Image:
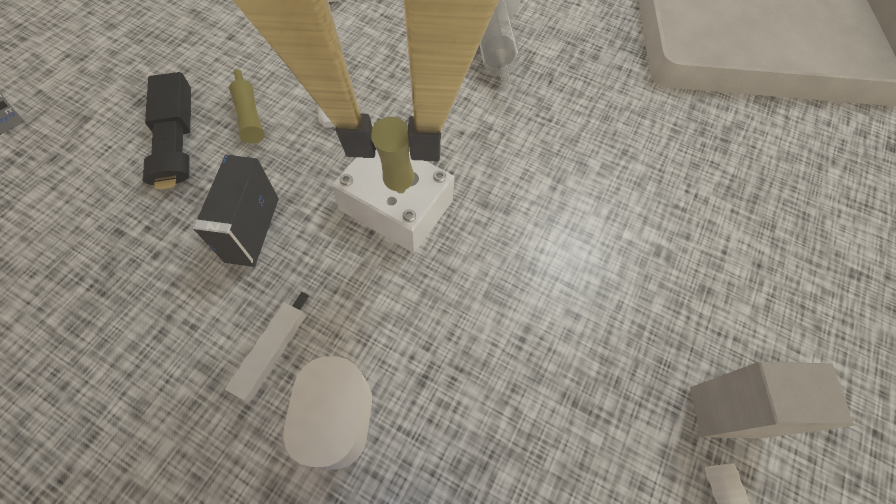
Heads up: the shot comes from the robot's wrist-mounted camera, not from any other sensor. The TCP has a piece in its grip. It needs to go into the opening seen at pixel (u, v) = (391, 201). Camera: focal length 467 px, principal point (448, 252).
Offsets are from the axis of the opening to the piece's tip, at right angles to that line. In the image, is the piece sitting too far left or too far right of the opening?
Right
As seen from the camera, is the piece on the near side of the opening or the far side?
near
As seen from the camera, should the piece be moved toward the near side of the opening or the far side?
far
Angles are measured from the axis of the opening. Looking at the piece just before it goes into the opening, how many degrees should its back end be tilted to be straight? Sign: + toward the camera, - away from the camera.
-12°
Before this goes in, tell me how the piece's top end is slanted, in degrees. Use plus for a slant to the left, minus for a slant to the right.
+2°
